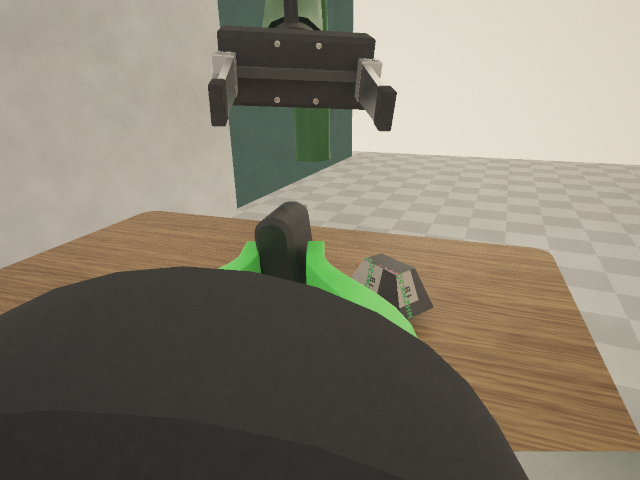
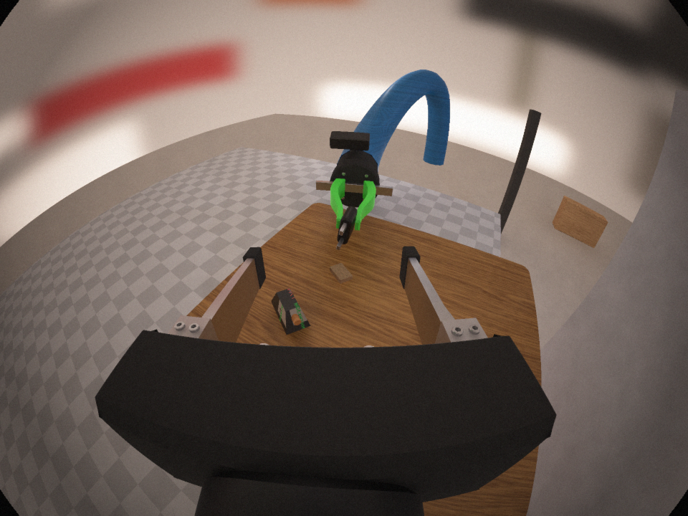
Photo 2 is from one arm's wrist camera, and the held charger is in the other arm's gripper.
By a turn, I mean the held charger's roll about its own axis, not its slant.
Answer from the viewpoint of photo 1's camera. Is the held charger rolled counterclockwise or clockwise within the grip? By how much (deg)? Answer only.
counterclockwise, 7°
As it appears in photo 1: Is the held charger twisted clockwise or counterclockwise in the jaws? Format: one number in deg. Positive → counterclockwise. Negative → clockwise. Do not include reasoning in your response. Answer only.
+7
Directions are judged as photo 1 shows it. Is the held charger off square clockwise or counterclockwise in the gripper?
counterclockwise
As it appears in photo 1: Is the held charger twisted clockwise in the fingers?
no
